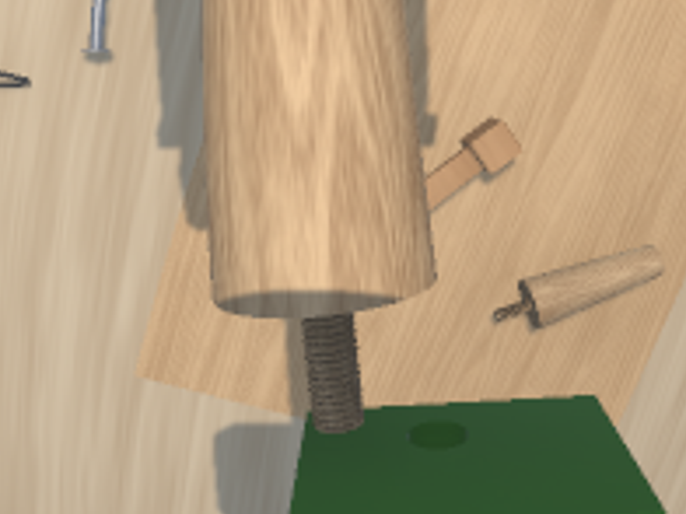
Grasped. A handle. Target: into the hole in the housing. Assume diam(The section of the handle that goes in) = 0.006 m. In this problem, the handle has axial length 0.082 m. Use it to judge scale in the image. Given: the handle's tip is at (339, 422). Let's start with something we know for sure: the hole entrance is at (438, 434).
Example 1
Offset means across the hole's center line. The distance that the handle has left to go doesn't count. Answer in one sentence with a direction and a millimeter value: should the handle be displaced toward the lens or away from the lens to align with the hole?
It should be displaced 1.7 mm toward the lens.
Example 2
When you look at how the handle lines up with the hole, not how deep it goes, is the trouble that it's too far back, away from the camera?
Yes
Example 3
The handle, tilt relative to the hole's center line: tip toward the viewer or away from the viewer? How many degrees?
1° toward
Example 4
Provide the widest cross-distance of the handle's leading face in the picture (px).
51
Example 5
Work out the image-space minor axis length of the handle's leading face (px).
21
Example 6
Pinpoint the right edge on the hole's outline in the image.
(469, 432)
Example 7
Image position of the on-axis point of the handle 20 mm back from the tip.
(320, 248)
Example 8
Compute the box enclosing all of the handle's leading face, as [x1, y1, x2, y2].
[313, 412, 364, 434]
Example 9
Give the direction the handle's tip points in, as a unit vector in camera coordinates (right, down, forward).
[0.04, 0.93, 0.36]
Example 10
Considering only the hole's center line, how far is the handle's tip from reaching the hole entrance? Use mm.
1.4 mm
